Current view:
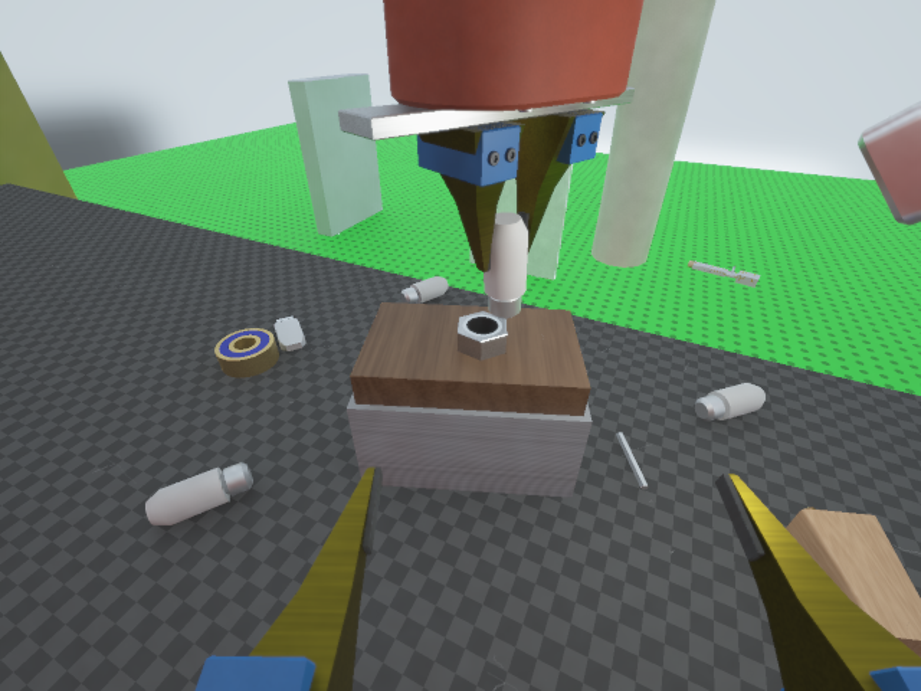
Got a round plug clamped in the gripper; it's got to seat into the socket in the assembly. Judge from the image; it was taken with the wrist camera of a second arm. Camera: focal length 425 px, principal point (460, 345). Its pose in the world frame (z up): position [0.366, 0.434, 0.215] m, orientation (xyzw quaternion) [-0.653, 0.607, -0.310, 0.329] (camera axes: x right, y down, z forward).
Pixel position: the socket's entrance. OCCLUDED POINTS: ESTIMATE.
(482, 325)
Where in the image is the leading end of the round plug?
(504, 312)
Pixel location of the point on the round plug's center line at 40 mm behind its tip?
(505, 238)
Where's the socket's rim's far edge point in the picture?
(483, 316)
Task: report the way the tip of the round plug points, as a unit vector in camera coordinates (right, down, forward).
[0.06, 0.76, 0.65]
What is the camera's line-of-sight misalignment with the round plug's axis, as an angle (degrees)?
54.1°
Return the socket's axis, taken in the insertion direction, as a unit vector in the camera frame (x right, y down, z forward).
[-0.01, 0.81, 0.59]
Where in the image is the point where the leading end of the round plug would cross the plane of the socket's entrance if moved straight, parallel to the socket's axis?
(503, 327)
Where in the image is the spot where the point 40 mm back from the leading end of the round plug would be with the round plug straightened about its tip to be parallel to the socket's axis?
(510, 235)
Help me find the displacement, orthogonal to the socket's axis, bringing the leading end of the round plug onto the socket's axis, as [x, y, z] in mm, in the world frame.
[1.2, 10.9, 0.0]
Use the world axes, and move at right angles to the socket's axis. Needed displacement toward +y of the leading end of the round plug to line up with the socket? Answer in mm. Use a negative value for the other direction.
11
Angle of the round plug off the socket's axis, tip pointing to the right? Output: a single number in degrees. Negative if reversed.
3.4
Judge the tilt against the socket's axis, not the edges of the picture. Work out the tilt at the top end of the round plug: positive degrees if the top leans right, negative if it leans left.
-3.4°
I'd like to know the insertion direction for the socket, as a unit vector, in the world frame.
[0.00, 0.00, -1.00]
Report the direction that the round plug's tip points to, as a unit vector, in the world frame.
[0.08, -0.06, -1.00]
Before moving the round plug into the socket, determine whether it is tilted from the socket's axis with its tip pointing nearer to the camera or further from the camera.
further
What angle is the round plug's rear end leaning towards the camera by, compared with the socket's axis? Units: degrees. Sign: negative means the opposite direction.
4.4
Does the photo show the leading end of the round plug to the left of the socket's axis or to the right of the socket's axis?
right
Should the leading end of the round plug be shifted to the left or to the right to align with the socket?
left
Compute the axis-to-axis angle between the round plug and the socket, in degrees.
5.6°
